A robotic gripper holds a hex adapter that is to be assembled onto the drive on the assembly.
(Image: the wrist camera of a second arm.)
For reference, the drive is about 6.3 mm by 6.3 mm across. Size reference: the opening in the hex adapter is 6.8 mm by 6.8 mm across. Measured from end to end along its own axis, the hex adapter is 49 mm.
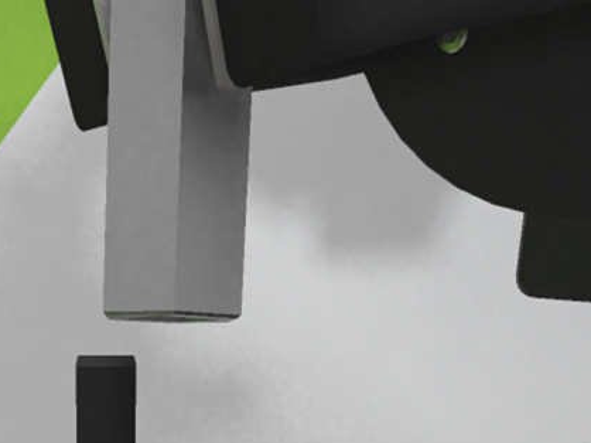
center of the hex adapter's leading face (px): [169, 319]
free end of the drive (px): [106, 360]
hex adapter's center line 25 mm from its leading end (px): [180, 27]
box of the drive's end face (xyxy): [75, 355, 136, 366]
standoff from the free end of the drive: 5.8 mm
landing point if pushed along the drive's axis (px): [168, 382]
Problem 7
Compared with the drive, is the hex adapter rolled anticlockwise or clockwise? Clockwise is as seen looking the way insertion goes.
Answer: anticlockwise
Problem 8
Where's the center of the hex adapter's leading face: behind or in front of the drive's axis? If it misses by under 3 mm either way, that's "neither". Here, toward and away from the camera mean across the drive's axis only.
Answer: in front
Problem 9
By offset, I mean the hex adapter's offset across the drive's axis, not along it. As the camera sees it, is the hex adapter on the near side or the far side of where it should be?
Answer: the near side
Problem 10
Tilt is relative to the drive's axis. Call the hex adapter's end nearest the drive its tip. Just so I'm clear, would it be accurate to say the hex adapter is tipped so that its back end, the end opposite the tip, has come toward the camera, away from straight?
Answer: No
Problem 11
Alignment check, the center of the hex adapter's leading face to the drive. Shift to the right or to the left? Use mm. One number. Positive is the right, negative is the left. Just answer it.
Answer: -6.2
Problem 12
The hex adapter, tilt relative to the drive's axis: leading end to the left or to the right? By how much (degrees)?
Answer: left, 1 degree
